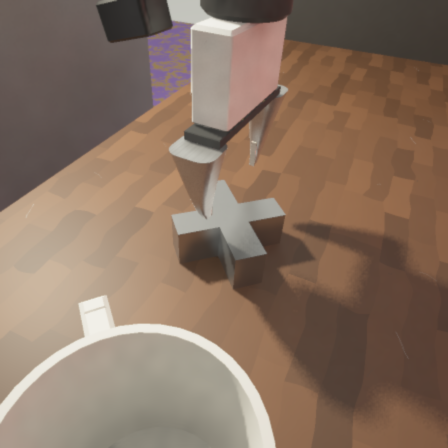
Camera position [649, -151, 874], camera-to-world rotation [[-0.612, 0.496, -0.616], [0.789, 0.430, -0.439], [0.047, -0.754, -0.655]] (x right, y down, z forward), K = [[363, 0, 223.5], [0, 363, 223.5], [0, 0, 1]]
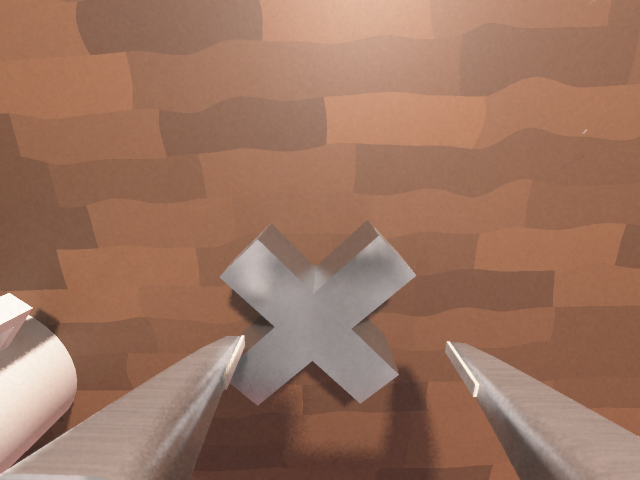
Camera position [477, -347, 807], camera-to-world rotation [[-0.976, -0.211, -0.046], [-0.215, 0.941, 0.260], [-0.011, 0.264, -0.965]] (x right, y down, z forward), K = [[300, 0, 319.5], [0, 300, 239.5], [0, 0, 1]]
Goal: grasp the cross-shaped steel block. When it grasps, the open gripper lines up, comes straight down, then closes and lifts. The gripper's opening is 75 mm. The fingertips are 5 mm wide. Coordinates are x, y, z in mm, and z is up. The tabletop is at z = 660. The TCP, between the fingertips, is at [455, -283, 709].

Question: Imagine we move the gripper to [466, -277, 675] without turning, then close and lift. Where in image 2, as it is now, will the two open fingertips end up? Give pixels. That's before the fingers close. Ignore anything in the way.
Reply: [237, 306] and [391, 310]

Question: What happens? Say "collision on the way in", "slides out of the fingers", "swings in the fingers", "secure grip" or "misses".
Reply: secure grip
